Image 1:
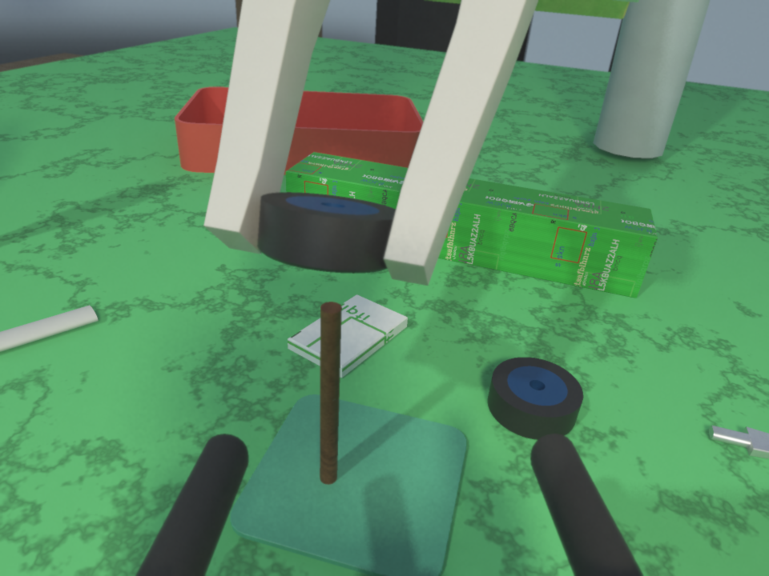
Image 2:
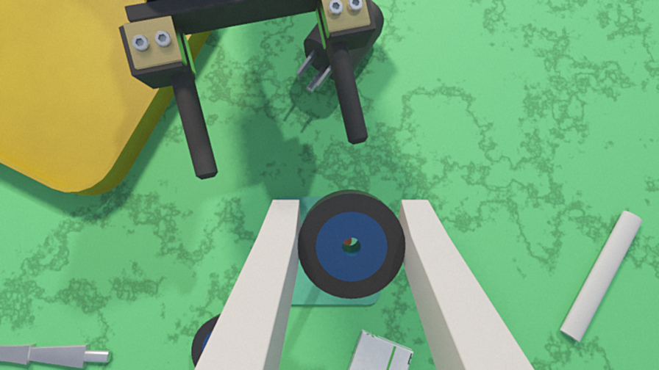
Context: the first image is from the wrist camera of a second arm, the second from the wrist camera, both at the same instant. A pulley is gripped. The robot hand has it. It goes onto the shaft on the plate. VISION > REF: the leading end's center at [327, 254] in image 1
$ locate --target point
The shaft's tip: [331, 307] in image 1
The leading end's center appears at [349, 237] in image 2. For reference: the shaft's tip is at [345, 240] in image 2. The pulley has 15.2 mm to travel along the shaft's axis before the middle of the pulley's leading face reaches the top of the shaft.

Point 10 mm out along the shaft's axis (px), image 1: [331, 272]
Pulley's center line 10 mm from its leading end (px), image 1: [332, 212]
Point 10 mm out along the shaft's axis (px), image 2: [346, 239]
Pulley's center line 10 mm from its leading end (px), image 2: [351, 245]
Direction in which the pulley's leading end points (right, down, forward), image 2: [0.01, -0.10, 1.00]
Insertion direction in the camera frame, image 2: [0.00, 0.17, 0.99]
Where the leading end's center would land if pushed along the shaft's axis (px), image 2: [347, 237]
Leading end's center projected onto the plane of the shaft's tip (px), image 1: [327, 308]
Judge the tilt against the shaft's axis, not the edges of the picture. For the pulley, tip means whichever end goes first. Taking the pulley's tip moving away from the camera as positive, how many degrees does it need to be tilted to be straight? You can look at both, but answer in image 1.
14°
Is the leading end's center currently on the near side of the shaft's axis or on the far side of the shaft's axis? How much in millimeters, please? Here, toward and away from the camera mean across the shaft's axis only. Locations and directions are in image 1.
Near side, 1 mm
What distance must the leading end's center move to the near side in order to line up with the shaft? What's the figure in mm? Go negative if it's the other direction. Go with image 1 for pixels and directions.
-1
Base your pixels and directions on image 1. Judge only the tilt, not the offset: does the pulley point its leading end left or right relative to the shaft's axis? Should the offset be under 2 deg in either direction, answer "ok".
Left
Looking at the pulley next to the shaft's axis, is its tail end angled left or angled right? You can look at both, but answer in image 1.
Right
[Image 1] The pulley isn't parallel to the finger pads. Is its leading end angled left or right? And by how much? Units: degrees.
0 deg
